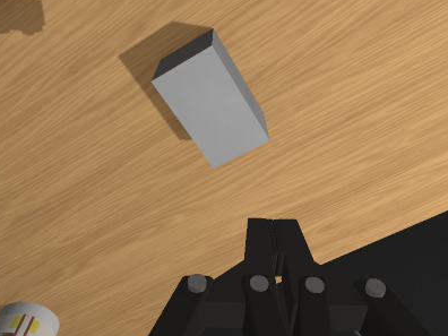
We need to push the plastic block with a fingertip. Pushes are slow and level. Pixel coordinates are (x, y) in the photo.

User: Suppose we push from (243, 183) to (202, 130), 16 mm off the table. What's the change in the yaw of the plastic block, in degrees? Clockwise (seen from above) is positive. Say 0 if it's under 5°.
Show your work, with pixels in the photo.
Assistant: In the photo, it goes mostly up.
The center of mass is at (213, 98).
The push's line passes left of the center of mass.
Pushing up, left of the center of mass, turns it clockwise.
Answer: 21
